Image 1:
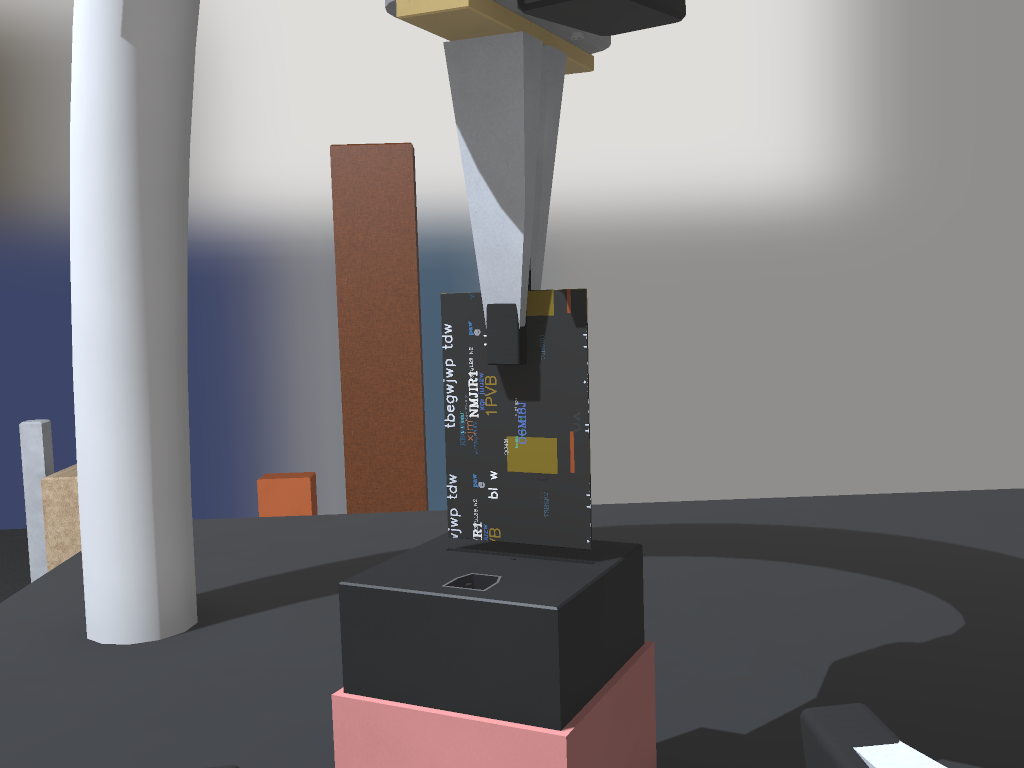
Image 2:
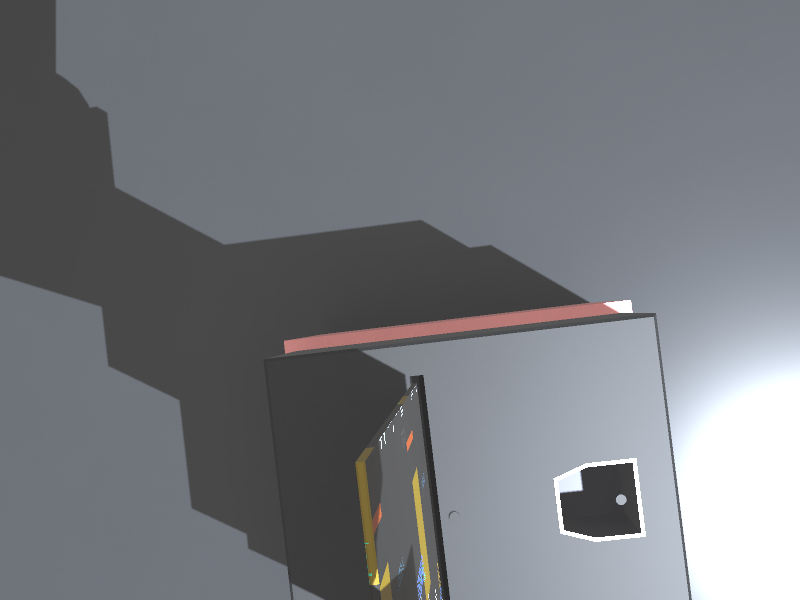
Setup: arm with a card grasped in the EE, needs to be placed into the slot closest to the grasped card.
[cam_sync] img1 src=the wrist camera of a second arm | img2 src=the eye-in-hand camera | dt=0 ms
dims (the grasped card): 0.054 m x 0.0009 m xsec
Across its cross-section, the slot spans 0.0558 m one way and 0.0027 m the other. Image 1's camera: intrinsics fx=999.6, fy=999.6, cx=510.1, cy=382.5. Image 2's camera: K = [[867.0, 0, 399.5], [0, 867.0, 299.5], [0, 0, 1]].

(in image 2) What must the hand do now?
It's lined up and straight, so slide it straight in.
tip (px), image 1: (517, 543)
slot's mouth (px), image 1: (518, 556)
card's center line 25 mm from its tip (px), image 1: (515, 470)
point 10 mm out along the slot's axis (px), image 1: (517, 527)
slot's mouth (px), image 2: (433, 518)
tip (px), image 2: (431, 525)
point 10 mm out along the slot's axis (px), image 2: (432, 531)
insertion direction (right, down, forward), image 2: [0.06, 0.01, 1.00]
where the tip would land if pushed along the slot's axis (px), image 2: (432, 520)
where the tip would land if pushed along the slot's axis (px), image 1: (518, 555)
